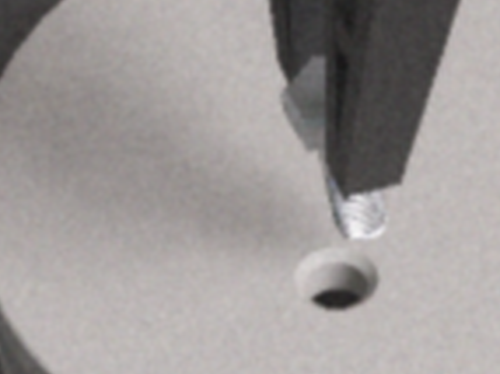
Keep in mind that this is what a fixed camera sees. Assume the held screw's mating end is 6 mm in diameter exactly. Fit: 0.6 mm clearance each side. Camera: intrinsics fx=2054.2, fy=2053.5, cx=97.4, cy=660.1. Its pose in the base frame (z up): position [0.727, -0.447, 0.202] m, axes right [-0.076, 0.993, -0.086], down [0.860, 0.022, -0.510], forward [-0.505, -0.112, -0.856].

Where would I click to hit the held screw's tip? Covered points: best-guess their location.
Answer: x=361, y=221
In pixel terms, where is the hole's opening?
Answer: x=336, y=278
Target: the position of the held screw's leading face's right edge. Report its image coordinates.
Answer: x=387, y=219
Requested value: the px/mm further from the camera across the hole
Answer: 6.7
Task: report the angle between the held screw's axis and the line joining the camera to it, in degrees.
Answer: 40°
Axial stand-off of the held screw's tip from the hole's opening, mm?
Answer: 8.5 mm
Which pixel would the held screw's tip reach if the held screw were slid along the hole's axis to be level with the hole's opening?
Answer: x=360, y=272
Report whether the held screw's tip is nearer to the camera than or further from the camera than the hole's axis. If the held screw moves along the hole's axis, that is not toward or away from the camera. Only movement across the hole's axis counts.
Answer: further
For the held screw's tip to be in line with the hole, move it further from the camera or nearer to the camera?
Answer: nearer
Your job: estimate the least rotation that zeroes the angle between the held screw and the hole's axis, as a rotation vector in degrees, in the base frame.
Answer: [-10, -4, 0]
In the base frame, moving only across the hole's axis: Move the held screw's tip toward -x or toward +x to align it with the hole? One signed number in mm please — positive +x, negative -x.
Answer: +0.9
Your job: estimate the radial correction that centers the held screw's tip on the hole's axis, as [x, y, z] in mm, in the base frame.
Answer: [0.9, -2.7, 0.0]
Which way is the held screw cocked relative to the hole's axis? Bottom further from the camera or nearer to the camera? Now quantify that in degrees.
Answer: further, 4°
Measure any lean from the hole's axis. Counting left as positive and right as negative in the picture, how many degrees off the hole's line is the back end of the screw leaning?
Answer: 10°
